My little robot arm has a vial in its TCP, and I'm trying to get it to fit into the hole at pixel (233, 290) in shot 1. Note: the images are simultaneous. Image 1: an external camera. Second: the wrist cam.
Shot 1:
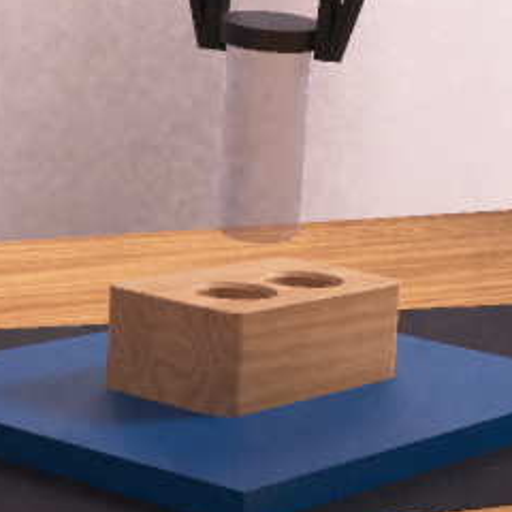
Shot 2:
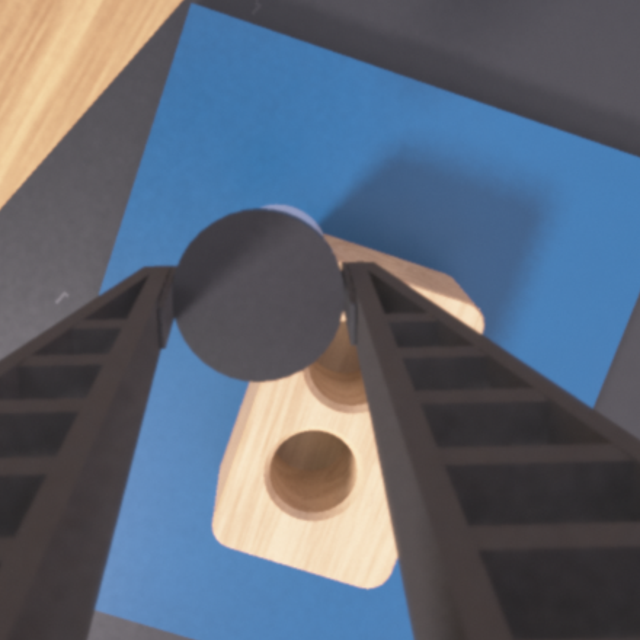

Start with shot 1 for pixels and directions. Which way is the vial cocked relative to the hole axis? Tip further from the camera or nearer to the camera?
further

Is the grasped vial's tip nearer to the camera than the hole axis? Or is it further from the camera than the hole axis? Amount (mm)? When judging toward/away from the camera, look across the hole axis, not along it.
34 mm nearer

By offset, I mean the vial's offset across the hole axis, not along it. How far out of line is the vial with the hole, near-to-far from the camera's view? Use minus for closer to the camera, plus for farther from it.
-34 mm

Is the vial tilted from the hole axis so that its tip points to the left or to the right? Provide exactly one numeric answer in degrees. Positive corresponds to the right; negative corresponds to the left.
-1

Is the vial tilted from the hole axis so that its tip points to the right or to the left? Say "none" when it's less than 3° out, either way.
none
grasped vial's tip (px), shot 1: [256, 232]
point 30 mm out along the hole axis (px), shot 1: [239, 174]
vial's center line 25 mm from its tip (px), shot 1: [263, 130]
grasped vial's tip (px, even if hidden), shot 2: [277, 254]
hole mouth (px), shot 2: [353, 365]
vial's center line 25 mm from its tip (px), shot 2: [269, 271]
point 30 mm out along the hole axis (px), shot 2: [367, 419]
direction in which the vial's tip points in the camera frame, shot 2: [0.04, -0.03, 1.00]
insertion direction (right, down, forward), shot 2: [-0.02, -0.14, 0.99]
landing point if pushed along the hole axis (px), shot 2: [277, 233]
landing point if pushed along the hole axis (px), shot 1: [251, 319]
